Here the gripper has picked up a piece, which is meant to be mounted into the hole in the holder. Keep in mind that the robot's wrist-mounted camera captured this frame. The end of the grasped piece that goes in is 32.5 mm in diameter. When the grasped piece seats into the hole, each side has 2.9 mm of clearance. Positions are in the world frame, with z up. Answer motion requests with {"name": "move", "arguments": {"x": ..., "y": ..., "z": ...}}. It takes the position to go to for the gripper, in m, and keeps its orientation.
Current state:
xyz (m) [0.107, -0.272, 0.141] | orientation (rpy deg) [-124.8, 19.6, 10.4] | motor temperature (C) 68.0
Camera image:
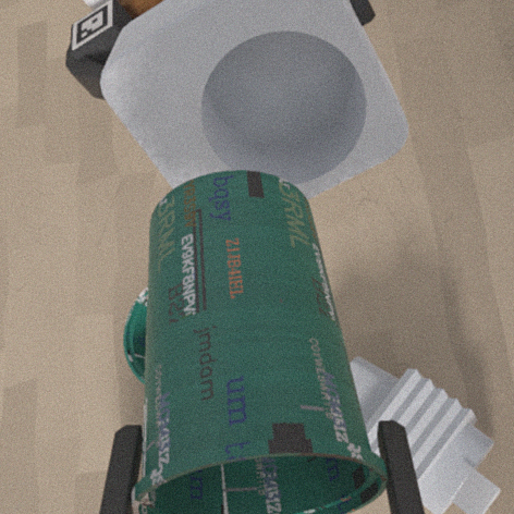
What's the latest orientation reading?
[-124.8, 19.6, 10.4]
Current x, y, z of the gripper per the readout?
[0.107, -0.272, 0.141]
